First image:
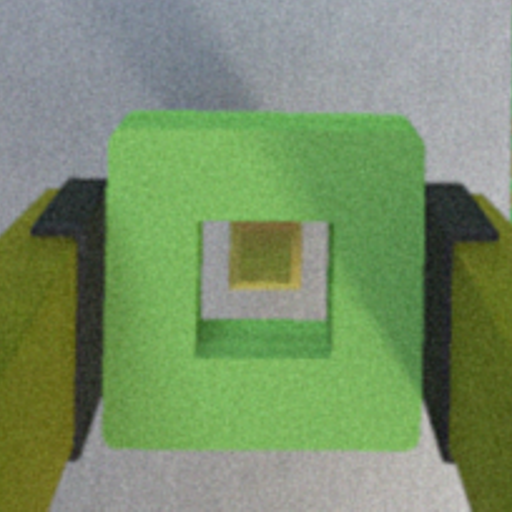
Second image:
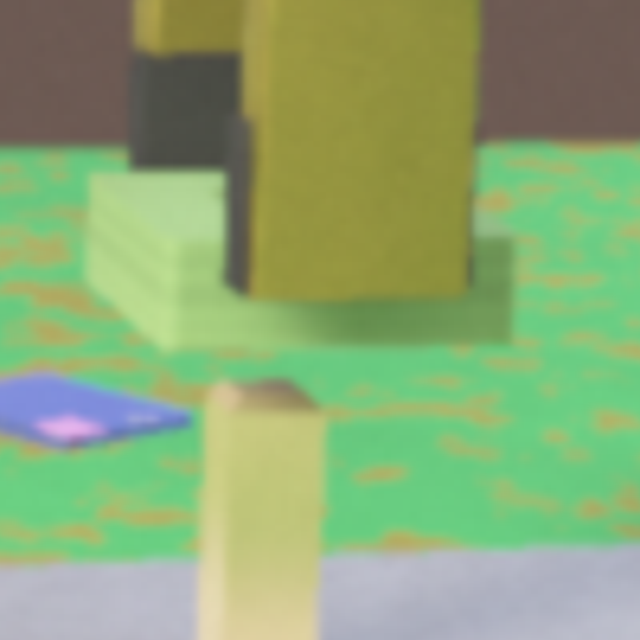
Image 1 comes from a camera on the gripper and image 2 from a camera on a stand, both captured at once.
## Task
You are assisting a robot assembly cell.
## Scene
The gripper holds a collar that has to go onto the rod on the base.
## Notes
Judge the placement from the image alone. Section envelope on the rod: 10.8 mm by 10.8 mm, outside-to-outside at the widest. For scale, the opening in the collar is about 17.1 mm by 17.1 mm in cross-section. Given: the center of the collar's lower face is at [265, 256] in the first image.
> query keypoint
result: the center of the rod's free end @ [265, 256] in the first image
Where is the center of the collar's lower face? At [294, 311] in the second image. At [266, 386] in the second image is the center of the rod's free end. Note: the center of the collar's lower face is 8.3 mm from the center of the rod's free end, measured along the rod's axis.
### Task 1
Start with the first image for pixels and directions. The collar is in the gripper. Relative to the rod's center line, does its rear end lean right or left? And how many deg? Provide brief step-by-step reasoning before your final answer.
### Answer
Leading end at [265, 256]
10 mm back along its center line: [264, 283]
If it were straight, that would be at [264, 283]
The difference has a component of 0.0 px right
At about 7.86 px/mm, that's 0.0 / 7.86 = 0.0 mm
Its rear end leans asin(0.0 / 10) = 0° that way
Answer: 0°

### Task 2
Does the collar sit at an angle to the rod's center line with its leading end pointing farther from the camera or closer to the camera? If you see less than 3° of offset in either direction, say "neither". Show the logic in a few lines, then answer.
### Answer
If it were straight, the collar would be seen about 19° from end-on
It's seen about 19° from end-on
Its rear end leans 19 - 19 = 0°
Answer: neither

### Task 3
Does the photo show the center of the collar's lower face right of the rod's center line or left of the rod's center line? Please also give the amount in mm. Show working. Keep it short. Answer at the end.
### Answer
Leading end at [265, 256], rod at [265, 256]
Gap along the axis ≈ 8.3 mm
Pushed straight on, it lands at [265, 236]
Its miss has a component of 0.4 px left
Scale that way ≈ 6.83 px/mm
Offset = 0.4 / 6.83 = 0.1 mm
Answer: 0.1 mm left

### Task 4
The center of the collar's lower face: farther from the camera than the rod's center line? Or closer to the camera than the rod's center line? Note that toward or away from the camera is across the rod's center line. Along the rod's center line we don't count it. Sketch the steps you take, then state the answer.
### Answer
The first image: leading end at [265, 256], rod at [265, 256]
The second image: leading end at [294, 311], rod at [266, 386]
Let g be the gap along the axis, d the offset away from the first image's camera, and s the offset to the right in the first image
s ≈ -0.1 mm
In the first image it looks -0.1 mm out along the axis: 0.33 g + 0.94 d = -0.1
In the second image it looks 8.3 mm out along the axis: 0.98 g - 0.06 d - 0.21 s = 8.3
Solving: g = 8.3 mm, d = -3.0 mm
Answer: closer
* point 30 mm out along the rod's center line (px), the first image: [264, 348]
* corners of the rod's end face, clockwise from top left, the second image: [225, 379], [290, 378], [307, 393], [241, 394]
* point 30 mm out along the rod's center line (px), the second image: [277, 117]
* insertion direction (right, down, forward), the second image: [-0.04, 1.00, 0.02]
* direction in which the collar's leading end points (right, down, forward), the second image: [-0.04, 1.00, 0.02]
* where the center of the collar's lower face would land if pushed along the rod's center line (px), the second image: [291, 385]

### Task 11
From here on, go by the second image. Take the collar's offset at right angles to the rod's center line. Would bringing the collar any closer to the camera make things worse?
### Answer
No
